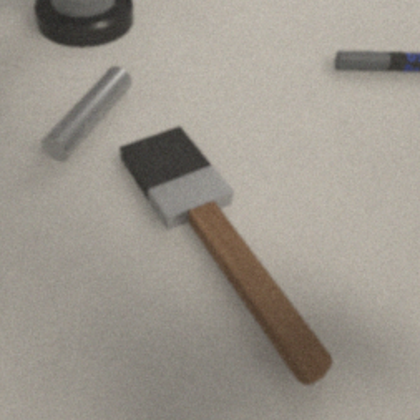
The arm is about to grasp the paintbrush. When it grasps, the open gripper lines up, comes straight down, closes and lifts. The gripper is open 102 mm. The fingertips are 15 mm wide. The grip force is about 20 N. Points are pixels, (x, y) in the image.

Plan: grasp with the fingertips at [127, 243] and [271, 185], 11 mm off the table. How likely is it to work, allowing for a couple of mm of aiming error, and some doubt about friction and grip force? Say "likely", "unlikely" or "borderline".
borderline
